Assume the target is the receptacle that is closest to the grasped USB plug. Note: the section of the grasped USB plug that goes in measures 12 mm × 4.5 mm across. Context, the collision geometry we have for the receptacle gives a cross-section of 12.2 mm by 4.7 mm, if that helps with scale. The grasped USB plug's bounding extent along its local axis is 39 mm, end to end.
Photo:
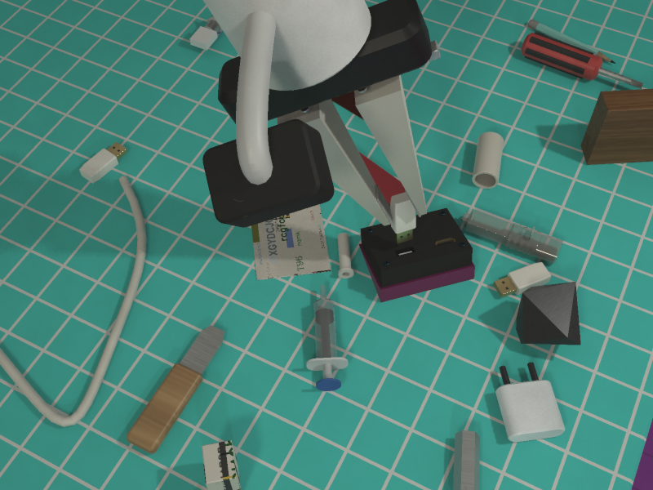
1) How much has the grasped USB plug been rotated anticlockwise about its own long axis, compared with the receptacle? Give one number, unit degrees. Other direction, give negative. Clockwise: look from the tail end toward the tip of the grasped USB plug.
4.3

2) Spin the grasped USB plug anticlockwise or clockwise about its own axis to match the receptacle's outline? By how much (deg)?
Clockwise, 4.3°

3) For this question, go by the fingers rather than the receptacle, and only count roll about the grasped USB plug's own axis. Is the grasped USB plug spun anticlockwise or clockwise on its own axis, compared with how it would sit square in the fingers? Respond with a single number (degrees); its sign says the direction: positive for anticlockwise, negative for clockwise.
21.4

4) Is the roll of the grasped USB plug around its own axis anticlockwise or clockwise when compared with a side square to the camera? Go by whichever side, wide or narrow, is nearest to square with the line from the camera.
Anticlockwise

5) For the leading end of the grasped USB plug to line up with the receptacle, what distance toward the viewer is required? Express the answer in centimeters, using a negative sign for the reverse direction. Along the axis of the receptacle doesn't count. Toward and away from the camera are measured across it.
0.14

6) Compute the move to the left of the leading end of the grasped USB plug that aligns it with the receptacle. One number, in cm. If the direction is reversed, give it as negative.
-0.07

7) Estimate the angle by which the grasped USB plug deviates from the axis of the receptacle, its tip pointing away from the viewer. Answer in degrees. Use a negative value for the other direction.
2.8
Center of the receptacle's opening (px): [405, 251]
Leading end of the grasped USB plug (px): [403, 239]
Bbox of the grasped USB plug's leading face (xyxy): [394, 235, 413, 244]
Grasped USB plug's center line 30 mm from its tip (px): [403, 207]
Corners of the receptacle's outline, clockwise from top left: [395, 251], [412, 247], [414, 251], [397, 255]
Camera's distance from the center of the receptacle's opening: 57.2 cm
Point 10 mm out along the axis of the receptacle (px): [404, 240]
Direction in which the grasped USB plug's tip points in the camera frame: [0.08, 0.72, 0.69]
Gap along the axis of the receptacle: 0.97 cm
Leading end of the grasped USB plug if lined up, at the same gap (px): [404, 241]
